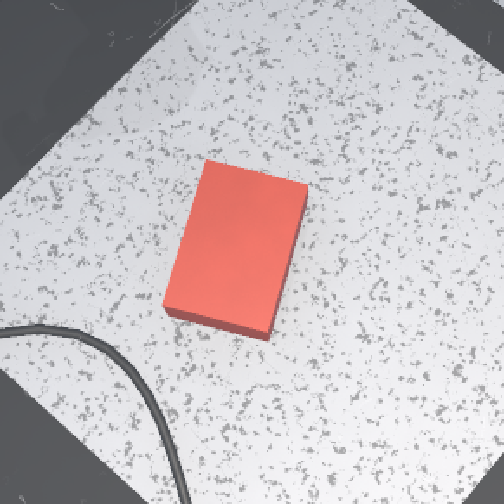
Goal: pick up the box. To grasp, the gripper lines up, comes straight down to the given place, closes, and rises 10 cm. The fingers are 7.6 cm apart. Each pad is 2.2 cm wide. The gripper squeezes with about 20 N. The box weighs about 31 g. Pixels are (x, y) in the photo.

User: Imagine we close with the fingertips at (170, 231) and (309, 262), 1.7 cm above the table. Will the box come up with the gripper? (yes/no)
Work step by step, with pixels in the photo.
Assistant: Way in: clear.
The fingers overlap it by 0.9 cm from their tips.
Width at the pads: 5.6 cm
Once gripped, the pads press on it head-on.
Weight: about 31 g
Center of mass: (237, 251), 0.1 cm horizontally from the middle of where it's gripped
The pads can hold that.
Answer: yes
